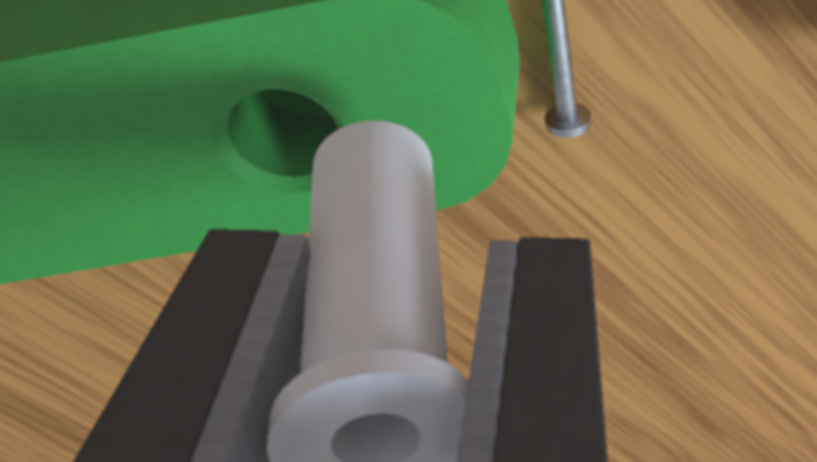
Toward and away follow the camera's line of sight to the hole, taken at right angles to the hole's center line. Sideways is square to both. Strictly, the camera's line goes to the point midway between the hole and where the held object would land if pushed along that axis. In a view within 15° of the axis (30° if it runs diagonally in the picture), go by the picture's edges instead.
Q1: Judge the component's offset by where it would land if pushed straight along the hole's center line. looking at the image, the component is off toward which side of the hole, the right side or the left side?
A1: the right side

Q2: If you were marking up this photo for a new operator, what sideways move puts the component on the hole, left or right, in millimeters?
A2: Left, 9.0 mm

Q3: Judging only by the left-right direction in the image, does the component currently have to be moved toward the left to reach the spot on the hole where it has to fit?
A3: Yes

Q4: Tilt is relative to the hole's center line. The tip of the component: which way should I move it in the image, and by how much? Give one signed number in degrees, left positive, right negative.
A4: -9°

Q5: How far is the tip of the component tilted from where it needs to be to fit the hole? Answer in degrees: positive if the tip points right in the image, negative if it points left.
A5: -9°

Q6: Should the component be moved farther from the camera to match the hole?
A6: Yes

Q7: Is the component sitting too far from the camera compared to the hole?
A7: No

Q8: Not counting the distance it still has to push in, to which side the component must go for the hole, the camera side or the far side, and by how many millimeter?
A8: To the far side, 7.5 mm.
